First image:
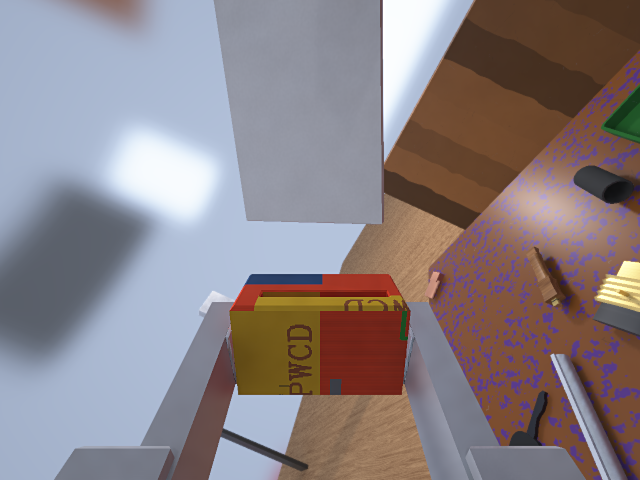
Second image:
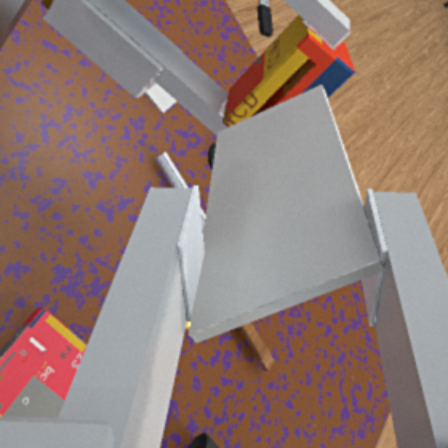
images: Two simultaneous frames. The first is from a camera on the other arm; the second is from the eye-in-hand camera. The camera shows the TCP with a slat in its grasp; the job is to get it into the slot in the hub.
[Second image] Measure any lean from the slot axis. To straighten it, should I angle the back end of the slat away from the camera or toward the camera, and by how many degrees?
Away from the camera, 3 degrees

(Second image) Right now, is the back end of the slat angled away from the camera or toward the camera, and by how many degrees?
Toward the camera, 3 degrees

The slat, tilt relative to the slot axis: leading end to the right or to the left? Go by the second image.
left

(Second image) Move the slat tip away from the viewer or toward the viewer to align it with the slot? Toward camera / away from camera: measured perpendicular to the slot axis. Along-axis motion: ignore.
away

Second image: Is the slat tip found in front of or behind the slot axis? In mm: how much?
in front, 8.1 mm

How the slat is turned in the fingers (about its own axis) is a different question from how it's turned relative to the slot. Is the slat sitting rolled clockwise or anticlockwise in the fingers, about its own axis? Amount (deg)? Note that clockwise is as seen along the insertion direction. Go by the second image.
anticlockwise, 27°

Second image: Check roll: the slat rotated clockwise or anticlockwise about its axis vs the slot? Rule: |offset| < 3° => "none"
clockwise

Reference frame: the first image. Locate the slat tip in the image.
(309, 221)

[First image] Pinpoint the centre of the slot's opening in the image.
(324, 293)

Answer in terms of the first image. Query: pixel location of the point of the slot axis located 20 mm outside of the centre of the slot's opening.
(324, 237)

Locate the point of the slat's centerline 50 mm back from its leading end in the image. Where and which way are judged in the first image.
(292, 18)

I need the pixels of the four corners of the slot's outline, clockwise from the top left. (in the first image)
(262, 290), (386, 290), (389, 296), (260, 296)

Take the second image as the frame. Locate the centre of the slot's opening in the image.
(277, 96)

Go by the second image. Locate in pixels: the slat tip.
(270, 112)

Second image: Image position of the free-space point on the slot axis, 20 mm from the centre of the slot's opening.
(277, 120)

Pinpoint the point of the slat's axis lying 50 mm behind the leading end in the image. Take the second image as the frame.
(276, 198)

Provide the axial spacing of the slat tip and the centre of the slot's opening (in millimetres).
27.1 mm

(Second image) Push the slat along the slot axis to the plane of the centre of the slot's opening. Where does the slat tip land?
(271, 79)

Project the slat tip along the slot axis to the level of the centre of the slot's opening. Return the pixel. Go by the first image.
(310, 303)

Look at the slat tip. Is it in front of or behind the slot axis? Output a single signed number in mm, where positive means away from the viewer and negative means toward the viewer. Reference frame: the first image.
-7.1
